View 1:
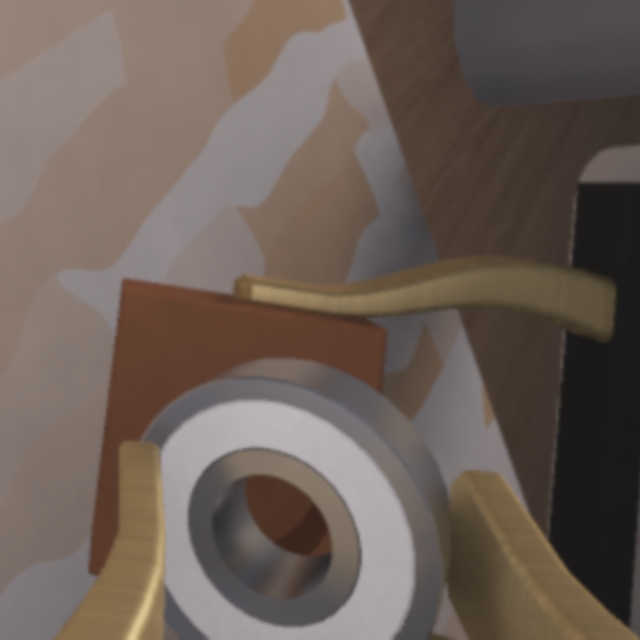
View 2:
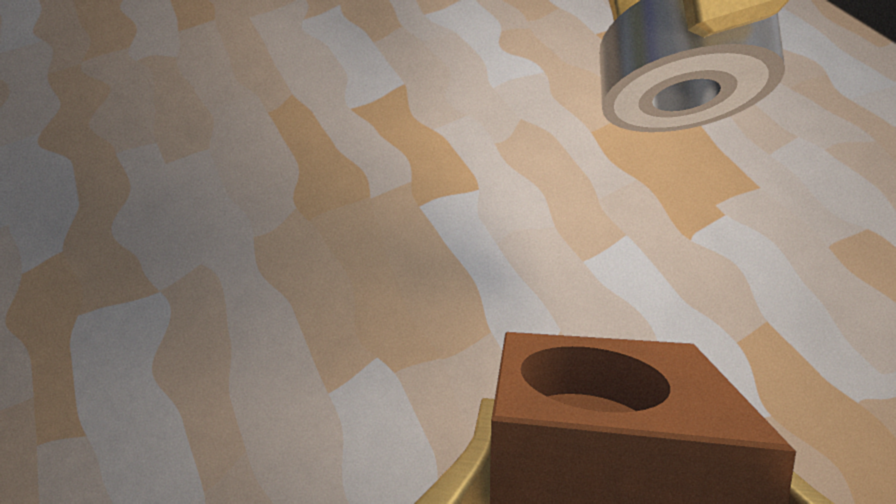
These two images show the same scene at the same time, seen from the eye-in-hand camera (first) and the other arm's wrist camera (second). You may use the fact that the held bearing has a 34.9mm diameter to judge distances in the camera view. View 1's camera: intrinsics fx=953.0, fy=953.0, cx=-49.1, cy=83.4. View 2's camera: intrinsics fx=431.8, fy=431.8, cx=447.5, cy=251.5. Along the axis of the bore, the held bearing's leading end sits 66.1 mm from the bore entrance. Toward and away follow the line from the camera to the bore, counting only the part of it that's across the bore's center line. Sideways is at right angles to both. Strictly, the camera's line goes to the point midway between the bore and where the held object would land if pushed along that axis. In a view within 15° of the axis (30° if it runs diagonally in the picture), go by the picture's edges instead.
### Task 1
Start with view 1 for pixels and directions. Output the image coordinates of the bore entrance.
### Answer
[240, 481]
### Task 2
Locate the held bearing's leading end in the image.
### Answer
[298, 500]
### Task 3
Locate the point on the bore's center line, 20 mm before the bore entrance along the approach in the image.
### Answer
[255, 516]
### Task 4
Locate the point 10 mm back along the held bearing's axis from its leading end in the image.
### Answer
[280, 523]
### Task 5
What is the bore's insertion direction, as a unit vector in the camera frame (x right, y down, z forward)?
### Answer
[0.17, 0.11, 0.98]
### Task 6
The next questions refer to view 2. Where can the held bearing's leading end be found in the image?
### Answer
[685, 96]
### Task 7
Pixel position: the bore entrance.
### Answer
[591, 374]
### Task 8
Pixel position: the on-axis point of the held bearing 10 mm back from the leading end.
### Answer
[682, 55]
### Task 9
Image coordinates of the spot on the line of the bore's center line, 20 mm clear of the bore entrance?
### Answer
[596, 296]
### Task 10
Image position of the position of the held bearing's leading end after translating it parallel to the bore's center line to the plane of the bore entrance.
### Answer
[660, 374]
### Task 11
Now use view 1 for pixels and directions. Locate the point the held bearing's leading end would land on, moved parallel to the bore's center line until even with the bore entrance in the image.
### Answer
[235, 391]
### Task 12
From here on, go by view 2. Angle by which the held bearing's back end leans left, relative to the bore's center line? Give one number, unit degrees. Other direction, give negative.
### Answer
7
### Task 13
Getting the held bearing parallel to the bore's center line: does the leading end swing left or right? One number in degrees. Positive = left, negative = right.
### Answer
7
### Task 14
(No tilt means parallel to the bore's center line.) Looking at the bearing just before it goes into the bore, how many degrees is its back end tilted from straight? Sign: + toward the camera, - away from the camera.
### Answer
-20°
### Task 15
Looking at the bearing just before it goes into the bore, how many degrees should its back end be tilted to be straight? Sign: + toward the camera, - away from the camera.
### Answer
+20°
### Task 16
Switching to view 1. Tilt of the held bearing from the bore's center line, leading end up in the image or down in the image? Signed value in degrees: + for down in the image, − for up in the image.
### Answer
0
